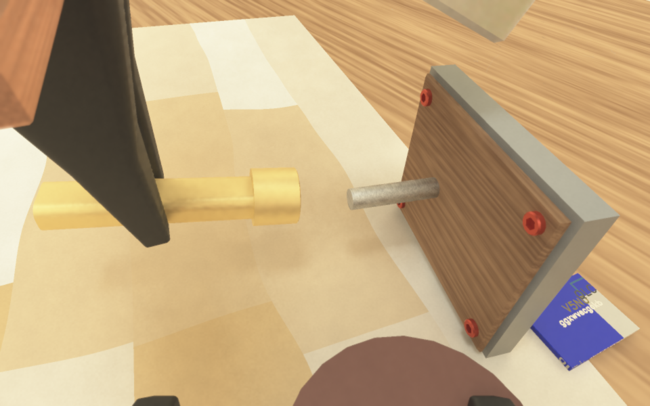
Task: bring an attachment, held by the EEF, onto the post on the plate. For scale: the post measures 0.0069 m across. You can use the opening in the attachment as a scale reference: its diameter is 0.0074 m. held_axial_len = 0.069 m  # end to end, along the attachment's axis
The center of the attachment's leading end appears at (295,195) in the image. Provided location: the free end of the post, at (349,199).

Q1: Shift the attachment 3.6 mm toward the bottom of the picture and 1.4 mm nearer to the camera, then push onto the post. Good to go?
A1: No. Swing the attachment's back end 5.2 deg toward the bottom of the picture and 3.0 deg further from the camera, pivoting on its leading end. Then make that move, and push it straight on.
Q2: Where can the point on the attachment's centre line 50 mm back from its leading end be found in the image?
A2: (119,202)
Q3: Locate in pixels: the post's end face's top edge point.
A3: (348,188)
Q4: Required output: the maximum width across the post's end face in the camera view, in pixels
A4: 22 px
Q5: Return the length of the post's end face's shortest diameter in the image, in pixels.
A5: 6 px
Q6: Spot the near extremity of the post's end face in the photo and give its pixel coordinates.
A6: (352,199)
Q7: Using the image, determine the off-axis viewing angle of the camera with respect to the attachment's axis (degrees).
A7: 79.4 deg
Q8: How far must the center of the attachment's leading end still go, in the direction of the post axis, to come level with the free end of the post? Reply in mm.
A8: 16.9 mm
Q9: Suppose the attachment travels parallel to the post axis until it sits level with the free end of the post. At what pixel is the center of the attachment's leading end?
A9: (347,188)
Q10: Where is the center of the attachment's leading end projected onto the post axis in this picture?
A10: (297,206)
